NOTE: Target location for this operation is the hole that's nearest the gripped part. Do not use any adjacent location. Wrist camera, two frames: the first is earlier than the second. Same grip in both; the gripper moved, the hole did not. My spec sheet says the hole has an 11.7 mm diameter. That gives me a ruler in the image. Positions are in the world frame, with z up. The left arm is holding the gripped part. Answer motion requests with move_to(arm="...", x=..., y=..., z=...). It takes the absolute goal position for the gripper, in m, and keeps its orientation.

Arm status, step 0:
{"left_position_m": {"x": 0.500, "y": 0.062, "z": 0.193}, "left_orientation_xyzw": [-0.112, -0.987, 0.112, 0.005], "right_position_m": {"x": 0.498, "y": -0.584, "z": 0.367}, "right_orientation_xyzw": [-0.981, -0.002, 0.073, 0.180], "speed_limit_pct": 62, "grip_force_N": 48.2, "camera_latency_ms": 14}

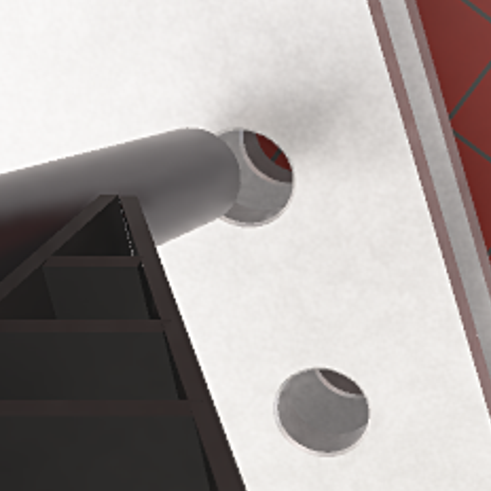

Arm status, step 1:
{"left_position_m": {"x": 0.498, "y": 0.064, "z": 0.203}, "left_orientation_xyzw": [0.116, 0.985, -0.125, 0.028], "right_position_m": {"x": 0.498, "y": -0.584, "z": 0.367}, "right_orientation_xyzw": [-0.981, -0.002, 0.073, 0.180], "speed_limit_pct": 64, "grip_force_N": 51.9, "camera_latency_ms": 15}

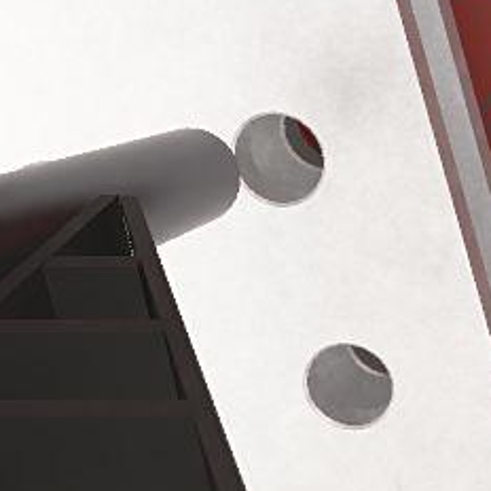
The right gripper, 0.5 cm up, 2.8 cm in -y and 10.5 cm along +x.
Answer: move_to(arm="right", x=0.603, y=-0.612, z=0.372)
